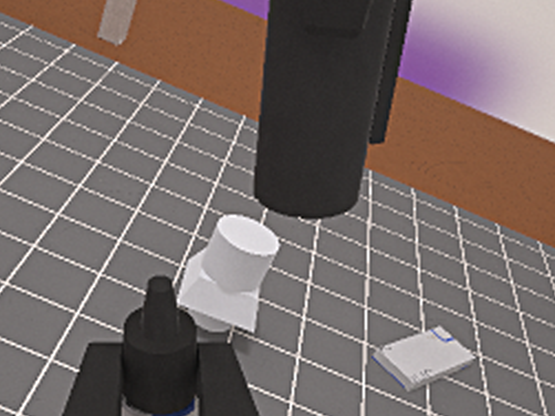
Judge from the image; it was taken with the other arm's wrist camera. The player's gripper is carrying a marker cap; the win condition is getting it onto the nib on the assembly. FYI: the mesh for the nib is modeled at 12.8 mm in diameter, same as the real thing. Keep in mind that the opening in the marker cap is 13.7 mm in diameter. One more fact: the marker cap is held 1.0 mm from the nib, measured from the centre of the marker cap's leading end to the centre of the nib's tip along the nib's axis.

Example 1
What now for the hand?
Tilt the marker cap's back end 6° toward the viewer, pivoting on its leading end. Shift the marker cap 21.2 mm to the left and 25.3 mm toward the viewer. Then push it straight on.

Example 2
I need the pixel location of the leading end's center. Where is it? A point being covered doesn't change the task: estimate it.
(304, 194)

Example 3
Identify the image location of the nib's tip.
(160, 283)

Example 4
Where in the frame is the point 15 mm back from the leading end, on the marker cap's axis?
(316, 106)

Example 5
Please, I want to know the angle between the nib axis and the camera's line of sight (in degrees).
50

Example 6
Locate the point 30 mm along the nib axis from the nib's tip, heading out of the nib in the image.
(161, 88)

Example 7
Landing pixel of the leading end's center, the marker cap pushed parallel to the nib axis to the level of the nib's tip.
(303, 199)
